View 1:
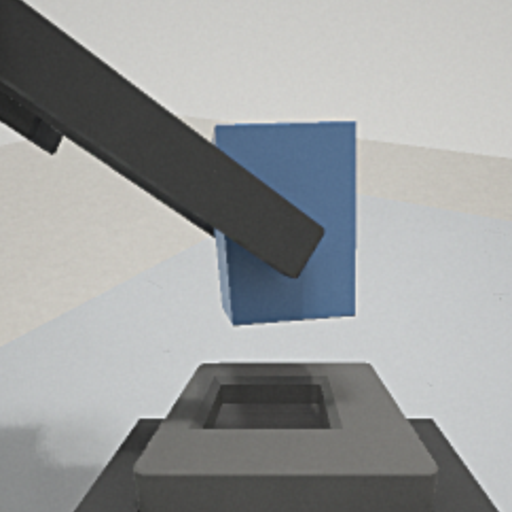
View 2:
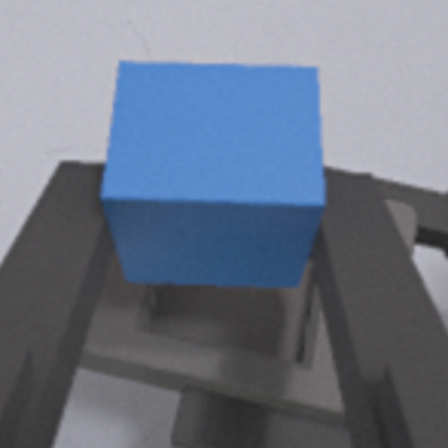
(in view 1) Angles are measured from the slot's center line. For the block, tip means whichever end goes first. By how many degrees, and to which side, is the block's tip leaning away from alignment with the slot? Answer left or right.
3 degrees, right
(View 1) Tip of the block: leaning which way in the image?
Right
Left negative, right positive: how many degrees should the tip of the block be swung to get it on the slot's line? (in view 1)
-3°
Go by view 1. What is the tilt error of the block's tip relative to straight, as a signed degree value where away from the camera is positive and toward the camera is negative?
-2°
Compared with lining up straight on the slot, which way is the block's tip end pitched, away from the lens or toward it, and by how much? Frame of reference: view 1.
Toward the lens, 2°
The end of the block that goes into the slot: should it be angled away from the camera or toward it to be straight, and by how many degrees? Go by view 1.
Away from the camera, 2°
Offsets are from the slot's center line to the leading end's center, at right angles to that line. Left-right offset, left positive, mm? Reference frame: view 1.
-3 mm
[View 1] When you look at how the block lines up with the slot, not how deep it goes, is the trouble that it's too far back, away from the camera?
Yes
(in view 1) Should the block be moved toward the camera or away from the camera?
toward the camera
